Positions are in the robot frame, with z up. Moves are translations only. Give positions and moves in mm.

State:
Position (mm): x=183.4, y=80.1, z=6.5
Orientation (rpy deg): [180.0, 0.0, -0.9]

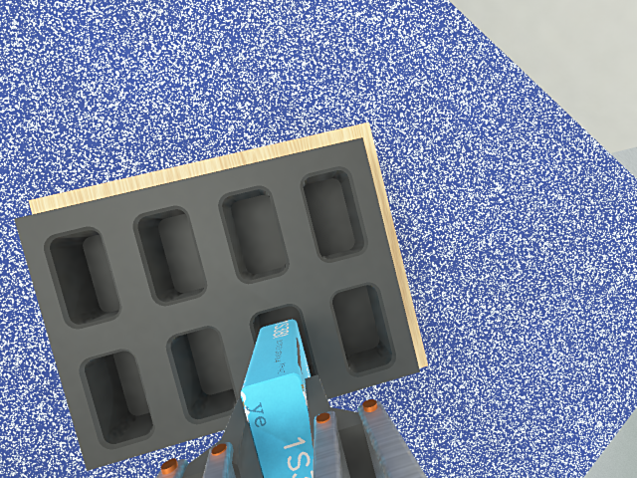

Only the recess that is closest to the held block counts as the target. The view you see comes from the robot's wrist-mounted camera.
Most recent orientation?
[180.0, 0.0, -0.9]

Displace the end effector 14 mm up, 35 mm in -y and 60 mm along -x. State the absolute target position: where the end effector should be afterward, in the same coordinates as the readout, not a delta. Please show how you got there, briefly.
Now at x=183.4, y=80.1, z=6.5
Move by x=-60.0, y=-35.0, z=14.0
x: 183.4 - 60.0 = 123.4
y: 80.1 - 35.0 = 45.1
z: 6.5 + 14.0 = 20.5
Answer: x=123.4, y=45.1, z=20.5
